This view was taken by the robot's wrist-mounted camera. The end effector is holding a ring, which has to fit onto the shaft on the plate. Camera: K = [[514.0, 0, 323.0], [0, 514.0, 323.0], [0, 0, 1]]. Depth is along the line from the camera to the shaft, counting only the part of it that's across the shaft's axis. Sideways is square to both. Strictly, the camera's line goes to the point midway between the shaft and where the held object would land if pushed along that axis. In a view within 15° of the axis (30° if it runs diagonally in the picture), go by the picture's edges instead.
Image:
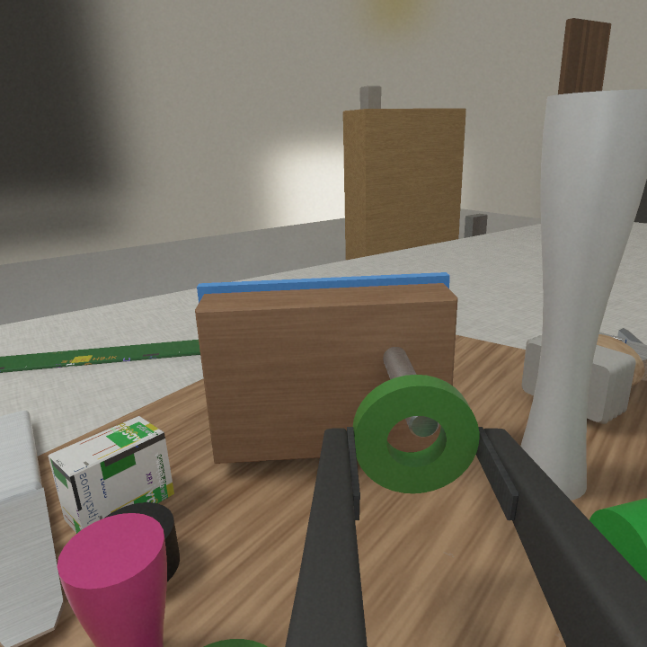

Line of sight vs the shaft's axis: 34°
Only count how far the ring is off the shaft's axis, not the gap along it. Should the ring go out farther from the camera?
Yes
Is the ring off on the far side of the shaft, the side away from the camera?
No
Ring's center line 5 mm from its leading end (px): (415, 437)
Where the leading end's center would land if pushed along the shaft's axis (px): (410, 423)
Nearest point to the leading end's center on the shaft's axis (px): (426, 430)
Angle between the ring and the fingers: 0°
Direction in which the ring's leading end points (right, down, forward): [-0.01, -0.34, 0.94]
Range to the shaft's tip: 16.3 cm
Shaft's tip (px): (424, 425)
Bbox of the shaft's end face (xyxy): [411, 413, 437, 436]
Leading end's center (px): (412, 428)
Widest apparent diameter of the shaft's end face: 26 px
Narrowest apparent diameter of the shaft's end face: 22 px
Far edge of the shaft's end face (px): (428, 435)
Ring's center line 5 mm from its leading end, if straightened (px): (415, 437)
